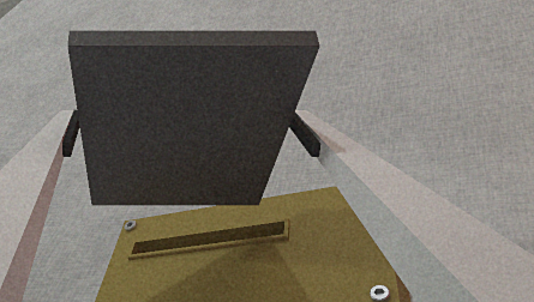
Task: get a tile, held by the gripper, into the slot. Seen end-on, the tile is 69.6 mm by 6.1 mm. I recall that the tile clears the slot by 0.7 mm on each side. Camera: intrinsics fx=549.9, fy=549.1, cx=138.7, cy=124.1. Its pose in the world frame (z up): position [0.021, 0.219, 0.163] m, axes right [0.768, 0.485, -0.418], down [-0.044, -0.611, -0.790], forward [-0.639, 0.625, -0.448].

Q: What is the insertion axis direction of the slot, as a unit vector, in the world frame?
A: [0.00, 0.00, -1.00]

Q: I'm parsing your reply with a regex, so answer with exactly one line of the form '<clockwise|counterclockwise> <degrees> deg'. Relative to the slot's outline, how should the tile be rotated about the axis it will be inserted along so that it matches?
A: clockwise 10 deg

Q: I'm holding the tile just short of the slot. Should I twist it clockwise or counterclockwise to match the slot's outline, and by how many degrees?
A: Clockwise, 10 degrees.

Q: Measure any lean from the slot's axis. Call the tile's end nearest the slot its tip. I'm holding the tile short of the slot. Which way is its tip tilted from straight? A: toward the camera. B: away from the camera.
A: B

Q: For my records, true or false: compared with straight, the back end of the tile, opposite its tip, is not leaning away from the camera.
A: True

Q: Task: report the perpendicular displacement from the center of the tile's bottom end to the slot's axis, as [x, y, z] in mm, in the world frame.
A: [3.6, 0.7, 0.0]

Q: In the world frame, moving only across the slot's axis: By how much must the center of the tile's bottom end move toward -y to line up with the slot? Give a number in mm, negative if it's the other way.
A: -0.7

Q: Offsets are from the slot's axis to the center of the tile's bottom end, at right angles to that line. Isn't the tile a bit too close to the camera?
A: No

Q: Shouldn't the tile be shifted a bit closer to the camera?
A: Yes

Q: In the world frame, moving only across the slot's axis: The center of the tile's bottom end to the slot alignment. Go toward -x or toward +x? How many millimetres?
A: 3.6 mm +x

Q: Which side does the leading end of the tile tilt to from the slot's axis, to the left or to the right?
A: Left
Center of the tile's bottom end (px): (175, 199)
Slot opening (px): (203, 238)
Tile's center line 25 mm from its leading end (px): (178, 168)
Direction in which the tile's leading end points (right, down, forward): [0.00, 0.58, 0.81]
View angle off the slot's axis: 50 deg
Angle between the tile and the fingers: 55 deg
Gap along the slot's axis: 23.9 mm
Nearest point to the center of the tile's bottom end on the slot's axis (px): (182, 198)
